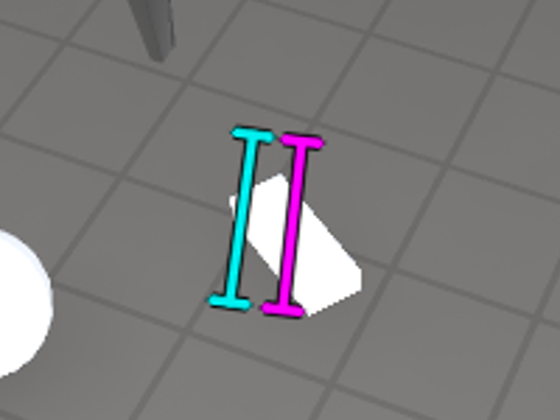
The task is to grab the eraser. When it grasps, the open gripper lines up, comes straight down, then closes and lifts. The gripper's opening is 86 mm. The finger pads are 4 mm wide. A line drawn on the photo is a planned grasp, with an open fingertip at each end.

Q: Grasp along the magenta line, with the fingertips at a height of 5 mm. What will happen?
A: It's held firmly, and lifts cleanly.
